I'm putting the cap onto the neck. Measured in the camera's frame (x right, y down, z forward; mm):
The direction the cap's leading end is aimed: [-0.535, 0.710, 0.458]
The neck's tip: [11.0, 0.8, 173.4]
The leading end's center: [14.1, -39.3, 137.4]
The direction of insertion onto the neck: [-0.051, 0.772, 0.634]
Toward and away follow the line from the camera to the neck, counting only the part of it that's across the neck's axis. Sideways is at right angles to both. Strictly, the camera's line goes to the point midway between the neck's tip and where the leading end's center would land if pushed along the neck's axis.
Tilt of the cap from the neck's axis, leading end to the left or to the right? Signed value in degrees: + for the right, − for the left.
-28
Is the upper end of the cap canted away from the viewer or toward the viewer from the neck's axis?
away
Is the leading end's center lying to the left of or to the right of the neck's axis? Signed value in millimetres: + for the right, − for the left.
1
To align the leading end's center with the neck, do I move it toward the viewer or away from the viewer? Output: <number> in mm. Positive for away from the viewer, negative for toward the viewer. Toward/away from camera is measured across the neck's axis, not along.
2
